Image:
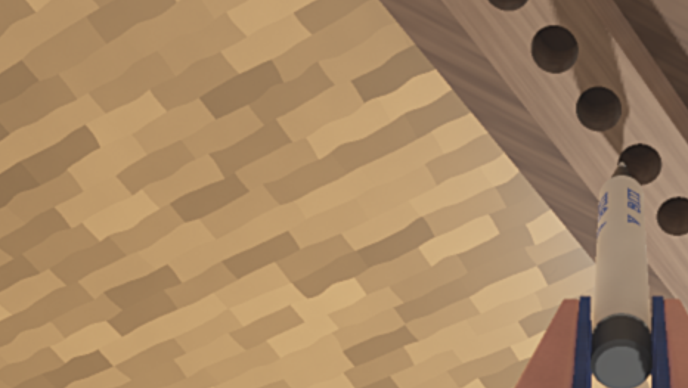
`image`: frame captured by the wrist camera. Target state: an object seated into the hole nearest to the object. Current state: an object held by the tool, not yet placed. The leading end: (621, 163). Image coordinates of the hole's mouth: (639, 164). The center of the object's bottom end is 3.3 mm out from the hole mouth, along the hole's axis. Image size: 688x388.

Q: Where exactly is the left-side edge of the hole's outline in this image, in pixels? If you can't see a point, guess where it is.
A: (617, 165)

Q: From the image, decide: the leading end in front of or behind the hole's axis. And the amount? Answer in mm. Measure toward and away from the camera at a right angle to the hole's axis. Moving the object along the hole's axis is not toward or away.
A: in front, 1.8 mm

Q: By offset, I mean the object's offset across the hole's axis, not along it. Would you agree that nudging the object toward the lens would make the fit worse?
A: Yes

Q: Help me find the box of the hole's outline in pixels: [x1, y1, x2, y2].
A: [617, 143, 662, 185]

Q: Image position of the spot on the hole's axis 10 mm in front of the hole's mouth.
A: (640, 177)

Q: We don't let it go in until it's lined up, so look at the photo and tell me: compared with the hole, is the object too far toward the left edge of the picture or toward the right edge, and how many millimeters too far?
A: Toward the left edge, 5.4 mm

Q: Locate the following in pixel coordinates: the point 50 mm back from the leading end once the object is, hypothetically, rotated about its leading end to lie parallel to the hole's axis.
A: (621, 239)

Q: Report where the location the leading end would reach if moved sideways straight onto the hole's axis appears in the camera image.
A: (639, 169)

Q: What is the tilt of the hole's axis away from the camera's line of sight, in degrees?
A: 21°

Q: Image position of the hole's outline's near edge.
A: (639, 143)

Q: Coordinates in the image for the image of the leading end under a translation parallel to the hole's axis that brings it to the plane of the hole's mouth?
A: (621, 159)
